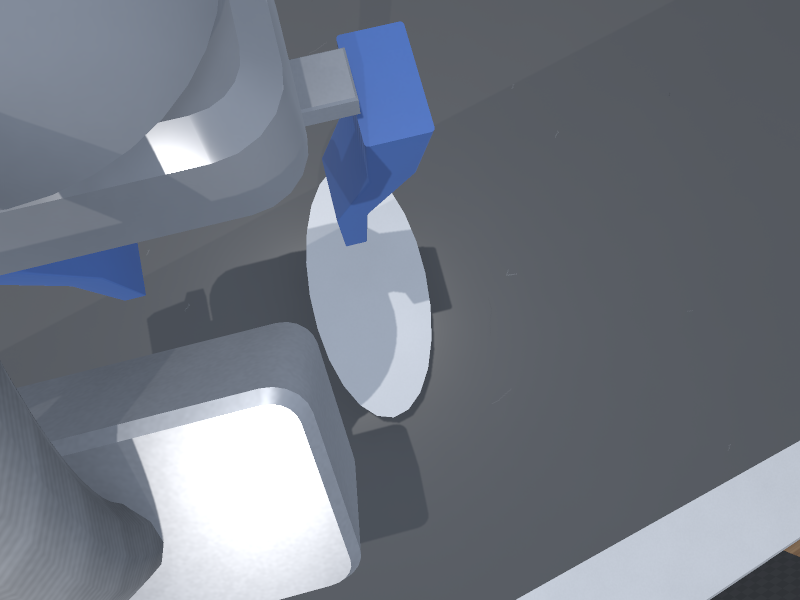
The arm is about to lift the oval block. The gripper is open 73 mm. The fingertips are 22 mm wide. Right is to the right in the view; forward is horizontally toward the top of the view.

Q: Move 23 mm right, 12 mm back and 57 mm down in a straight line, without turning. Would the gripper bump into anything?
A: Yes.
